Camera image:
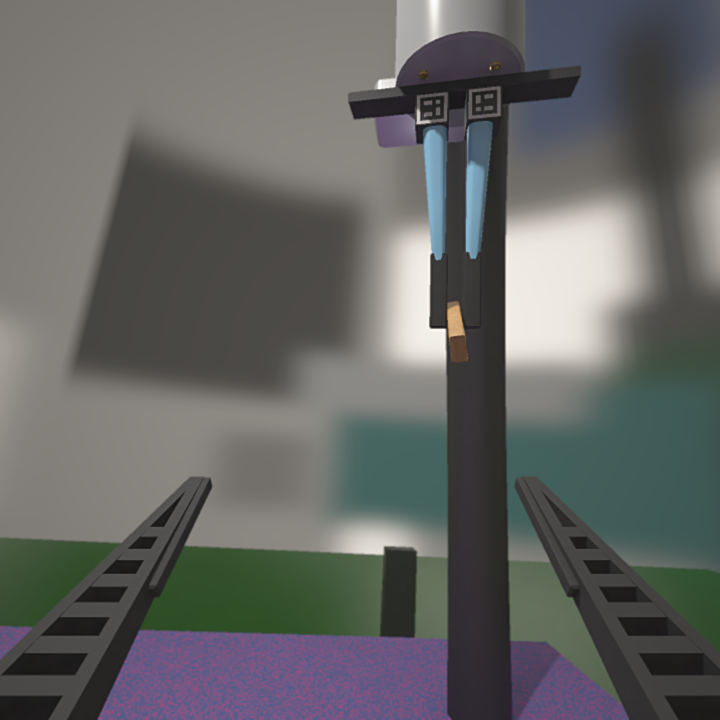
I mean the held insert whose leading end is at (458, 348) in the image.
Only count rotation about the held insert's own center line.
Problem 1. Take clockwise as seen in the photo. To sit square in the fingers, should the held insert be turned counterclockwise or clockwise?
Clockwise

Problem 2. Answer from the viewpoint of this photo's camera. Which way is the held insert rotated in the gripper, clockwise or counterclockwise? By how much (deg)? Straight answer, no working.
8° counterclockwise

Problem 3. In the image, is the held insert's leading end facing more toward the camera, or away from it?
Toward
